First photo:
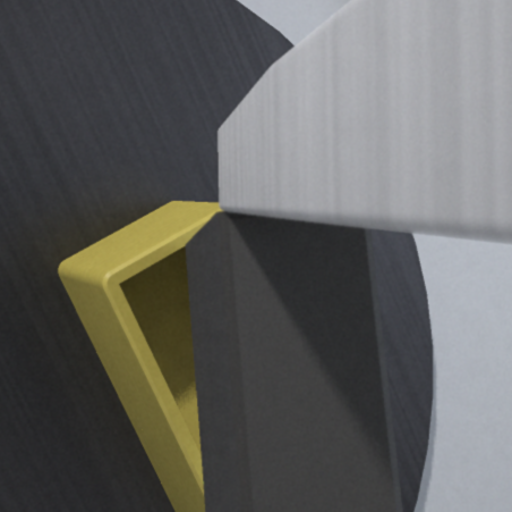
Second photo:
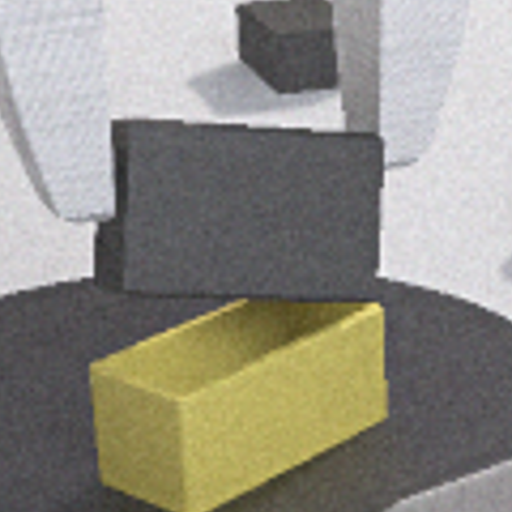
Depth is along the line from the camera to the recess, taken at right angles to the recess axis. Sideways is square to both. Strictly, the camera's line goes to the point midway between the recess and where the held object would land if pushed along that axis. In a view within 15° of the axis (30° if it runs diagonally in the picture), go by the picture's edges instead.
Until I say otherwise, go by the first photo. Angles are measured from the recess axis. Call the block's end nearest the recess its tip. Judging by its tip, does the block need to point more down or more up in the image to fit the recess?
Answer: up

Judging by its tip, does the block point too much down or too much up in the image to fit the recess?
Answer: down

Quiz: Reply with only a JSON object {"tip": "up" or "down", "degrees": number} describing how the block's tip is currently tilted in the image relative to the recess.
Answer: {"tip": "down", "degrees": 4}

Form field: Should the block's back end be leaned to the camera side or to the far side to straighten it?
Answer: The back end should be leaned 19° to the far side.

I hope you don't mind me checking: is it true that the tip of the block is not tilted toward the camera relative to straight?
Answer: Yes

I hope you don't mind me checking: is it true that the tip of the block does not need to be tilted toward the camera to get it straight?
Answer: No

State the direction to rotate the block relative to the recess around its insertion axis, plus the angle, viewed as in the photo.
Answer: counterclockwise, 25°

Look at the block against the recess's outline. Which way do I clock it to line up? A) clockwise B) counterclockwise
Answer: B

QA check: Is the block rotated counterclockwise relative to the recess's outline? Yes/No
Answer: No
